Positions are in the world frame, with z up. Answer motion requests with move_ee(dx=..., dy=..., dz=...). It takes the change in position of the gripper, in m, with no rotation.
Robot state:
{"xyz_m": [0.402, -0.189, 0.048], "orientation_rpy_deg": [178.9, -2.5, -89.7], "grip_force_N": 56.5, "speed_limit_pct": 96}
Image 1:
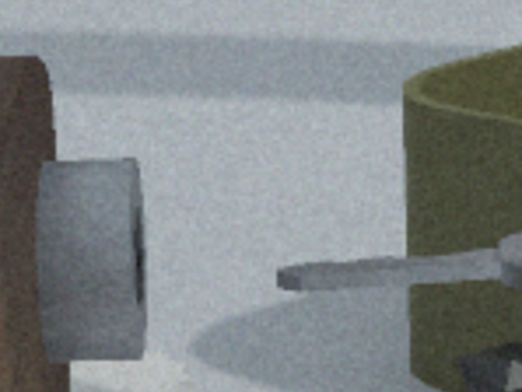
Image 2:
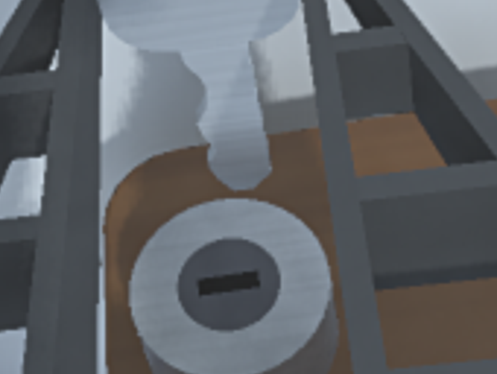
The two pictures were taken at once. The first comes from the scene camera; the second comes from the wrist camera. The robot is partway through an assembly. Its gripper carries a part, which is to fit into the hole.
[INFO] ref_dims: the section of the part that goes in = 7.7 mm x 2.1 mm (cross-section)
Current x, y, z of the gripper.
[0.402, -0.189, 0.048]
